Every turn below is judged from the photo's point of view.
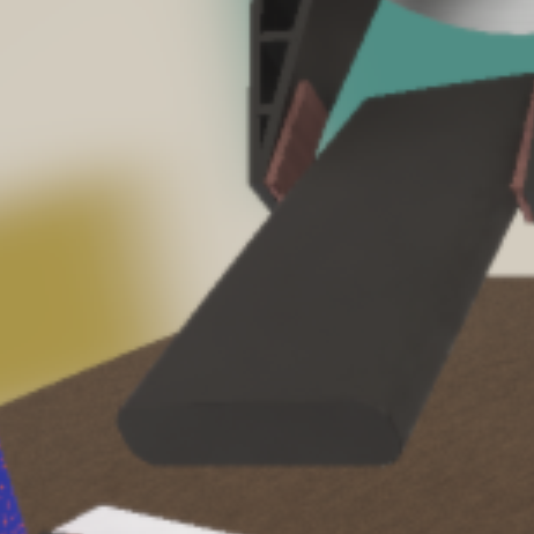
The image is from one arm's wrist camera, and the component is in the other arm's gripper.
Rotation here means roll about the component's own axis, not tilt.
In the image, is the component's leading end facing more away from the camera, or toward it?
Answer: toward

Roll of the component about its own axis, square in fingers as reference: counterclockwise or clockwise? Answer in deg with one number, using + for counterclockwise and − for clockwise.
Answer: 8

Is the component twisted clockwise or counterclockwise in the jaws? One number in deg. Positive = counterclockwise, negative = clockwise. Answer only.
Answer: 8
